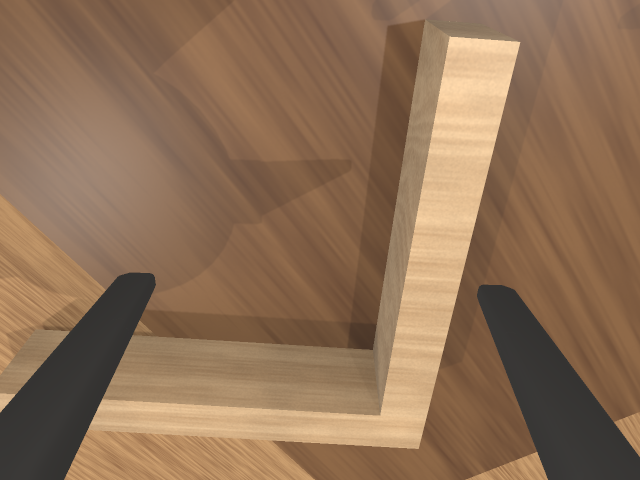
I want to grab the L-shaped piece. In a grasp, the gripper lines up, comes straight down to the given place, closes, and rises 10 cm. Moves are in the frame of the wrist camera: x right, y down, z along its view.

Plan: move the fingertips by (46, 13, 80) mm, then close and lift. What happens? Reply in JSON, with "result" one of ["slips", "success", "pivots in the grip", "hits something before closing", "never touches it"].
{"result": "success"}

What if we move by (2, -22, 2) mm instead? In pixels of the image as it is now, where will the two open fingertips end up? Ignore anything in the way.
(168, 167) and (483, 178)

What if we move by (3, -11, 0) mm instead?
(171, 221) and (494, 232)

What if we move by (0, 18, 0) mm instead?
(155, 376) and (477, 386)
